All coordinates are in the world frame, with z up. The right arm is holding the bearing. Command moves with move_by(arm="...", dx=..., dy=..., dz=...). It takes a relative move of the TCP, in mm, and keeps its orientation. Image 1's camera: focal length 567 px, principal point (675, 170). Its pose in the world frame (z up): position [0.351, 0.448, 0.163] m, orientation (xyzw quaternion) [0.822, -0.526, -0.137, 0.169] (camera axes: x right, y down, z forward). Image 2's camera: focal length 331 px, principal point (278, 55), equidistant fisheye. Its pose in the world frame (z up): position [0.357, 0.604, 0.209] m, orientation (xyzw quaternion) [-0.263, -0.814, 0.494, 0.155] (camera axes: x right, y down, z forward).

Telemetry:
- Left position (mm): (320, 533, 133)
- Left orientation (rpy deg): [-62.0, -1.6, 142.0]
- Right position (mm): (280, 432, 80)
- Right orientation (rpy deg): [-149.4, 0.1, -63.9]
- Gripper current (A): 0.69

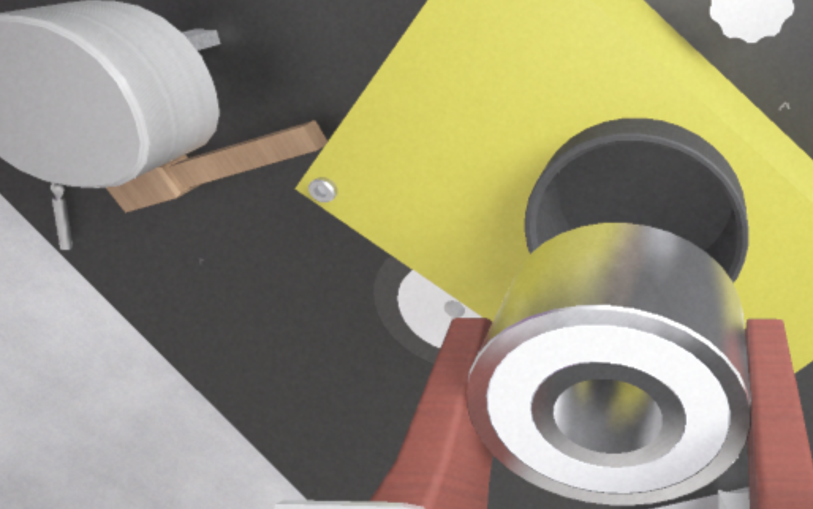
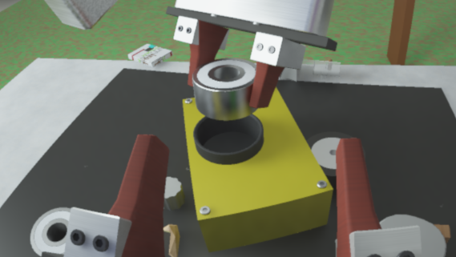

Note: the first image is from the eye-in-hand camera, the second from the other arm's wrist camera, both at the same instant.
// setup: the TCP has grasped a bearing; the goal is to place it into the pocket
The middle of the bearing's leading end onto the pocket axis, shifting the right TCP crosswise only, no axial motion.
move_by(arm="right", dx=4, dy=2, dz=0)
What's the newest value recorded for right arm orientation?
[-149.4, 0.1, -63.9]
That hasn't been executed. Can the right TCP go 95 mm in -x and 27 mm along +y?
move_by(arm="right", dx=-95, dy=27, dz=0)
